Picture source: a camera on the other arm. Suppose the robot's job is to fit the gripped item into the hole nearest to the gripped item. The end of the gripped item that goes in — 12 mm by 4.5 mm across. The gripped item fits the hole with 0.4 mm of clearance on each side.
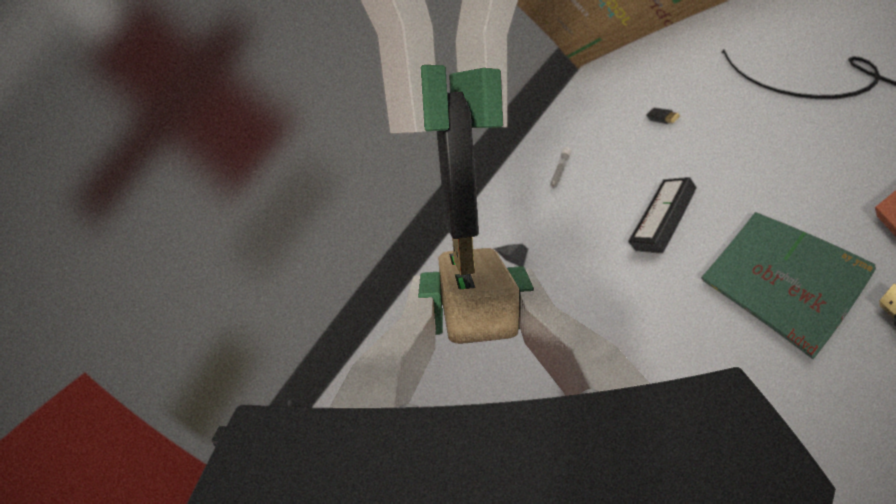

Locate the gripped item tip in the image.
(464, 267)
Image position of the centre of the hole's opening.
(464, 280)
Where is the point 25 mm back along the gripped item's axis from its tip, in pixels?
(458, 188)
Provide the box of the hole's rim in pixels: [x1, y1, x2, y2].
[454, 272, 475, 289]
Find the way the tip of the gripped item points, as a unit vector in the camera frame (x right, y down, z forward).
[0.09, 0.93, 0.35]
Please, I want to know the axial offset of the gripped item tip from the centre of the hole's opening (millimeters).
4.5
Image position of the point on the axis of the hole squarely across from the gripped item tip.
(464, 267)
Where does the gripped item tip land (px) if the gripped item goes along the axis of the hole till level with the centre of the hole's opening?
(464, 280)
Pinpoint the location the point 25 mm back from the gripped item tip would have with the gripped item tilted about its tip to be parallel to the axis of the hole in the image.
(459, 188)
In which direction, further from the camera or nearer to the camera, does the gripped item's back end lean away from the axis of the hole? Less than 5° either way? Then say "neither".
neither
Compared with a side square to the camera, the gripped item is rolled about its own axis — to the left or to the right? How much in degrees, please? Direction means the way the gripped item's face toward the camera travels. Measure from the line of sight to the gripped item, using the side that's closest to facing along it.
9° right
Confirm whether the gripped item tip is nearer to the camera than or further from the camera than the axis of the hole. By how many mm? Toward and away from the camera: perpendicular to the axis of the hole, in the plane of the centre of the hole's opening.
0.0 mm
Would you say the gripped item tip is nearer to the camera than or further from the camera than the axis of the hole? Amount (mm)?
0.0 mm
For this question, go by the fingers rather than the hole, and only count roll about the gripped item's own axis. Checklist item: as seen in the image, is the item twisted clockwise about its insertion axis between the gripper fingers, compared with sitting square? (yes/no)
Yes
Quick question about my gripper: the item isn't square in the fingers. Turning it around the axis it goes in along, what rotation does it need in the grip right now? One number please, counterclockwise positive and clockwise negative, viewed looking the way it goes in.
28°
